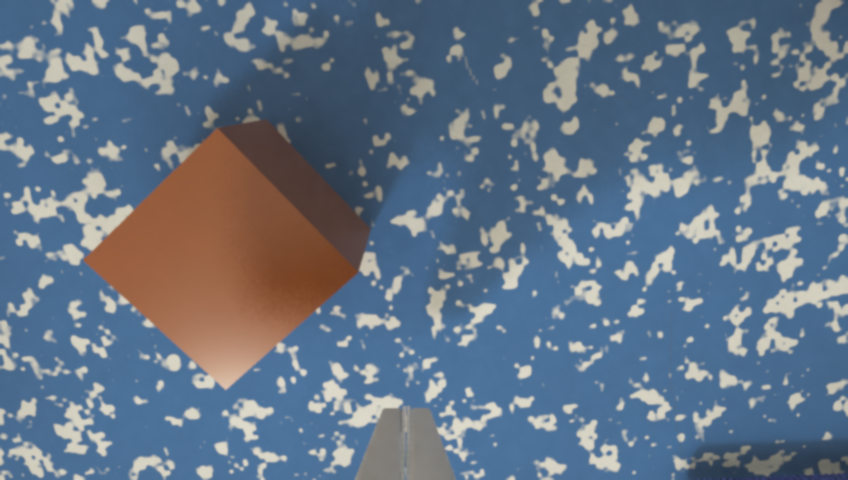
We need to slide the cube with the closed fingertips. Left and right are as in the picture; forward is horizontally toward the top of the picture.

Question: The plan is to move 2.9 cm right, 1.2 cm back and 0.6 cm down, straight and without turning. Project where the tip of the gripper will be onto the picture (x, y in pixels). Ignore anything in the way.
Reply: (515, 447)

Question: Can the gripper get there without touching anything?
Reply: Yes.
